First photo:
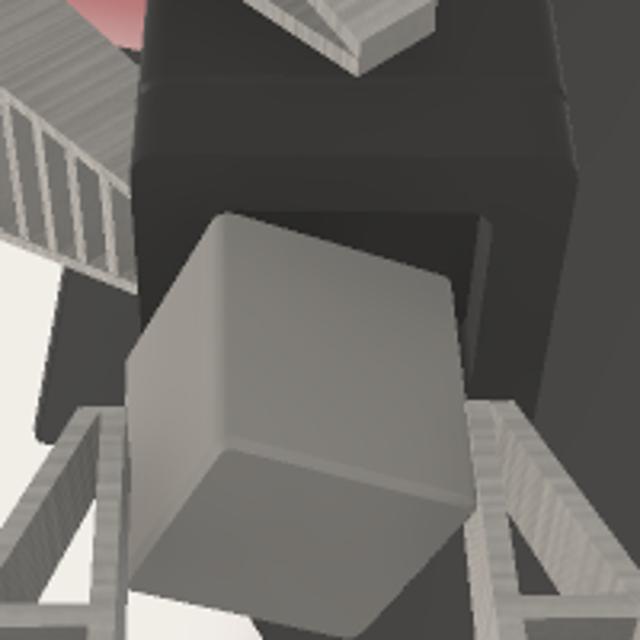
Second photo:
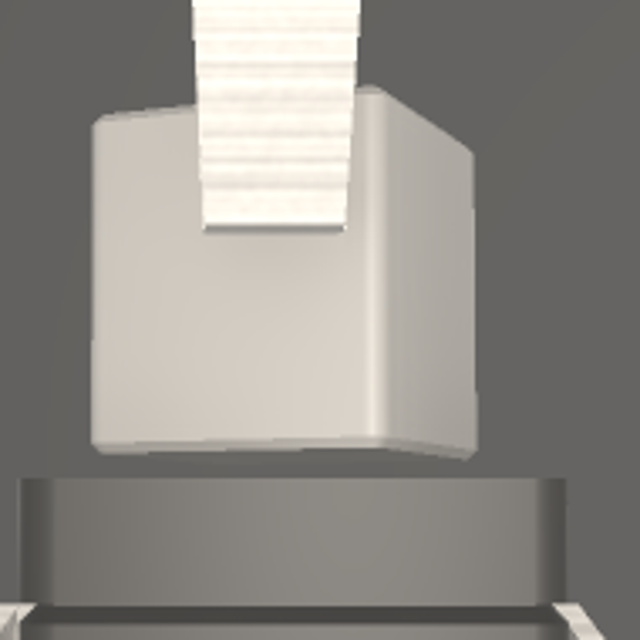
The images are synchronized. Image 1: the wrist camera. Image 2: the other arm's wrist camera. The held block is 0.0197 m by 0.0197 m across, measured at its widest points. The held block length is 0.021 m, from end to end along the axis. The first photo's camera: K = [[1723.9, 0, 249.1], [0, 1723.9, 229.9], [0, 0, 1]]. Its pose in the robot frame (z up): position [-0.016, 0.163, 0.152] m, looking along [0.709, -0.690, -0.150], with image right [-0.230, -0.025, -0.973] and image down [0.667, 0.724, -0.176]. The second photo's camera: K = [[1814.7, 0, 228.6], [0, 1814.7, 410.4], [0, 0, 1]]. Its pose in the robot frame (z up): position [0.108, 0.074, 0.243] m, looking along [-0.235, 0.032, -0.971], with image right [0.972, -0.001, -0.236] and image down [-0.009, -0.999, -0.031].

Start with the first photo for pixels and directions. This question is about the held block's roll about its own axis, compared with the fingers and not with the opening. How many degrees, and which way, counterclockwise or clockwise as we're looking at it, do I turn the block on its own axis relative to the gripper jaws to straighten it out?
24 degrees counterclockwise
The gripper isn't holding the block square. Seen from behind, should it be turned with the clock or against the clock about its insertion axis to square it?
It should be turned against the clock.
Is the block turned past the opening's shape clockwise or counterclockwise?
clockwise
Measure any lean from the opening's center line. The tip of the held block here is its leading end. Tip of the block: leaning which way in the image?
Left
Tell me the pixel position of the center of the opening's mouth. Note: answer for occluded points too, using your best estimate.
(346, 305)
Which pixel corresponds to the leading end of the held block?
(285, 318)
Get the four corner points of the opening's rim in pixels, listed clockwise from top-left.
(208, 210), (494, 212), (469, 390), (214, 387)
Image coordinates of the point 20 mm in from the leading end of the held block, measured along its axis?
(293, 534)
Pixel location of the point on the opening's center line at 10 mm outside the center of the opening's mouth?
(349, 406)
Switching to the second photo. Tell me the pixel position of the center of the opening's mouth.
(286, 477)
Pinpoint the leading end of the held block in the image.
(290, 456)
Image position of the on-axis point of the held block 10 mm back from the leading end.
(290, 303)
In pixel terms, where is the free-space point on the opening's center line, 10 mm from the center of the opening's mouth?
(286, 329)
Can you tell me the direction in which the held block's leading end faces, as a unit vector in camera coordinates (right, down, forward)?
[0.00, 1.00, -0.07]
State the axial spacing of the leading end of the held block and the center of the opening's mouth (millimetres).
1.3 mm
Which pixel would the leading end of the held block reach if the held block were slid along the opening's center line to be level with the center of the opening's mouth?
(290, 477)
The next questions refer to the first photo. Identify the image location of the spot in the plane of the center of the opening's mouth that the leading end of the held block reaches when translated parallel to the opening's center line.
(285, 305)
